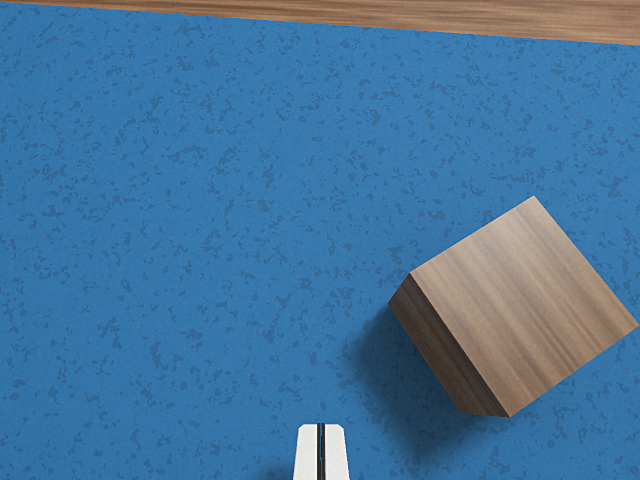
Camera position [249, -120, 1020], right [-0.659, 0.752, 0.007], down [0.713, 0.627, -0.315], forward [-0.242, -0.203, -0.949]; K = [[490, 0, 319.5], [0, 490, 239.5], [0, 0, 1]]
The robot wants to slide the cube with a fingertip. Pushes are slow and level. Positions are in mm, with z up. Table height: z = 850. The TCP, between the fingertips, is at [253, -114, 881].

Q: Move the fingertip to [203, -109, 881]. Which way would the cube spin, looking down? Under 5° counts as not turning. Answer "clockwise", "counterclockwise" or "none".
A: clockwise
